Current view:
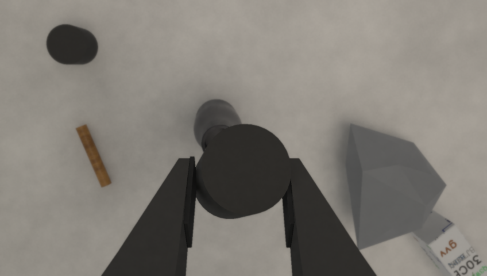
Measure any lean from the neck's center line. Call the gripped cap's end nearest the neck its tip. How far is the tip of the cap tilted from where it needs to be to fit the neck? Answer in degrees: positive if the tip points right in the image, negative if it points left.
-6.3°
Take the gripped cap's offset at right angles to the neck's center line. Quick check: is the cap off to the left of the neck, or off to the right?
It's off to the right.
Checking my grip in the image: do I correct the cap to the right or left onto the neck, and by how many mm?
Left, 1 mm
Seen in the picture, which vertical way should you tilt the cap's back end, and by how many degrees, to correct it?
Down, 20.3°
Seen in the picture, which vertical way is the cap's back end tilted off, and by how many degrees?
Up, 20.3°
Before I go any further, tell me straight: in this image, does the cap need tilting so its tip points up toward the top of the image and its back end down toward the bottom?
Yes
